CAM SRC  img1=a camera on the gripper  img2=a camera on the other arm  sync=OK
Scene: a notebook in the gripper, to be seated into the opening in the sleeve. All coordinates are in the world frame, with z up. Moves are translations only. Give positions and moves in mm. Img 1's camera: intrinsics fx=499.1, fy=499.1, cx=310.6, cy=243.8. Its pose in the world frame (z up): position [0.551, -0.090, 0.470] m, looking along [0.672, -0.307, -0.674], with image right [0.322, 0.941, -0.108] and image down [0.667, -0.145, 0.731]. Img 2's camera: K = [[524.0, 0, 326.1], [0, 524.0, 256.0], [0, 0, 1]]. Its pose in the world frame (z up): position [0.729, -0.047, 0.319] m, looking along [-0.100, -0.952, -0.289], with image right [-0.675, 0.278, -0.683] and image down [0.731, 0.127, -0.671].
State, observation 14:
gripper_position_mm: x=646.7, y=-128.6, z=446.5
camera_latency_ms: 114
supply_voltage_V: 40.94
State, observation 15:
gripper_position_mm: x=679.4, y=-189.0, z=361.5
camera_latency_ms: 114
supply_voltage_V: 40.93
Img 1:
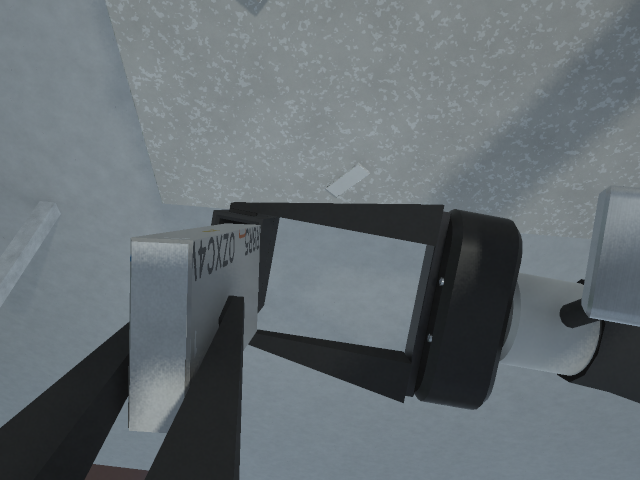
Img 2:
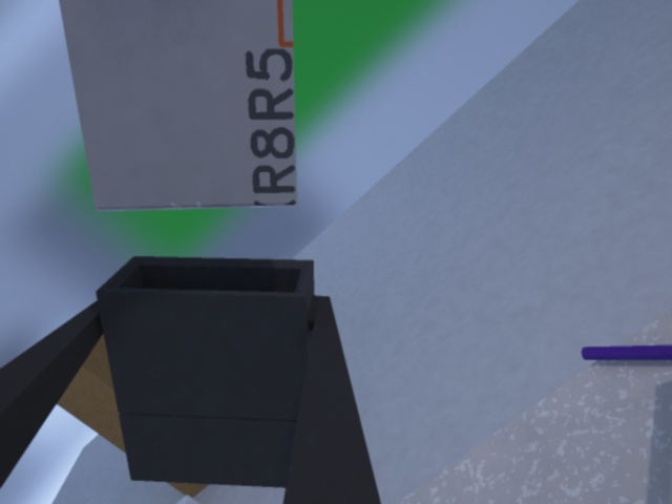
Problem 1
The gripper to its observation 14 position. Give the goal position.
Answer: x=646.7, y=-128.6, z=446.5
